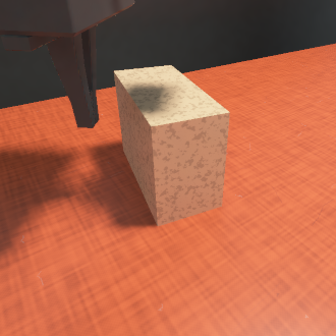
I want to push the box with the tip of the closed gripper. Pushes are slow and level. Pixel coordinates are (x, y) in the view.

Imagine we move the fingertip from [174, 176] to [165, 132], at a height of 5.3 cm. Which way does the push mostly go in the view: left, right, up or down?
up

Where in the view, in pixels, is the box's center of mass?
[165, 135]

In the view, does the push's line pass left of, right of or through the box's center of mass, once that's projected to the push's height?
Through it

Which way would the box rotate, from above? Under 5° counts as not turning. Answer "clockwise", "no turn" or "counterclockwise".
no turn
